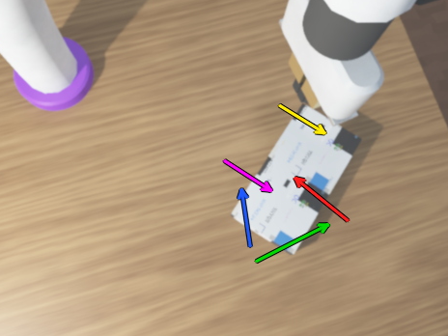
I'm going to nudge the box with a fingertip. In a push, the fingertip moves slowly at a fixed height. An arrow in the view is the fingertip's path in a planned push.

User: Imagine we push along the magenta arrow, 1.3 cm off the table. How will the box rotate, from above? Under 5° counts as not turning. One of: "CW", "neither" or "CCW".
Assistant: CCW
